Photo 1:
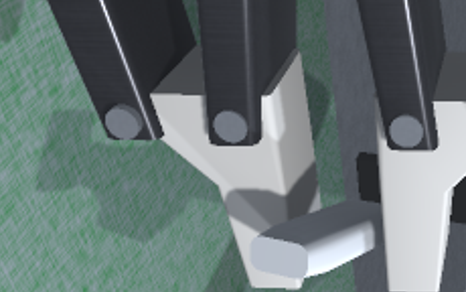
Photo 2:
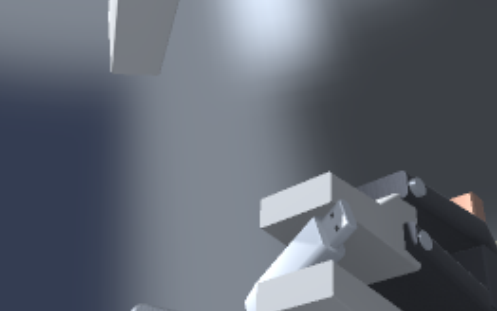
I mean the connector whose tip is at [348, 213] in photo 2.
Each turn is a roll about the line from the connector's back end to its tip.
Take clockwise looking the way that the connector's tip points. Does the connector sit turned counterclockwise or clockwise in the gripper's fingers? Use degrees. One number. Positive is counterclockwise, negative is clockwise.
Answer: -6
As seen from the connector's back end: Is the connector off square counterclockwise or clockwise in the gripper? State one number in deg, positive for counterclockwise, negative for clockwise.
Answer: -6
